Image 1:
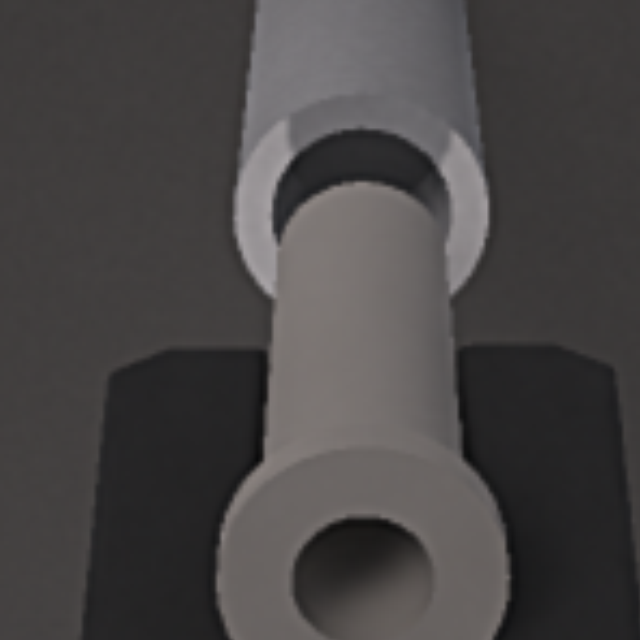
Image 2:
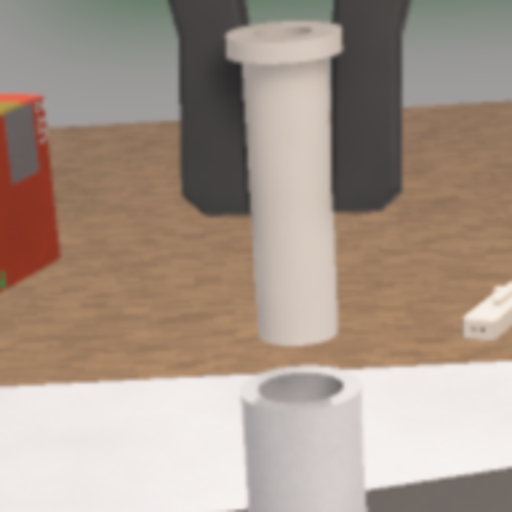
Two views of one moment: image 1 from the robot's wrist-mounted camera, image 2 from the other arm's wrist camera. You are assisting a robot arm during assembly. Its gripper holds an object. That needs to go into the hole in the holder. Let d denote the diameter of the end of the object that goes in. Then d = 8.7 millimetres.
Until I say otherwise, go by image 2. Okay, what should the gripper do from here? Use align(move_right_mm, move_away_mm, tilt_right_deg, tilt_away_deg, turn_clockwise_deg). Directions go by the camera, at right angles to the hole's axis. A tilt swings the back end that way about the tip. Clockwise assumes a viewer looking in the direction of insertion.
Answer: align(0.0, 0.0, 0, 0, 0)
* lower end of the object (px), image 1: (362, 261)
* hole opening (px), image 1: (361, 213)
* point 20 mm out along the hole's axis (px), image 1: (362, 380)
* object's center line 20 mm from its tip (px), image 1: (362, 444)
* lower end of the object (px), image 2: (298, 332)
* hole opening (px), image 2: (300, 387)
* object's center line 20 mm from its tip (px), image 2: (289, 148)
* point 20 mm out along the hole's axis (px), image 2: (292, 208)
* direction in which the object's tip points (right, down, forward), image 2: [0.06, 0.89, 0.46]
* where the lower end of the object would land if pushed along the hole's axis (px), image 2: (300, 387)
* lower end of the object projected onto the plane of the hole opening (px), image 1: (361, 213)
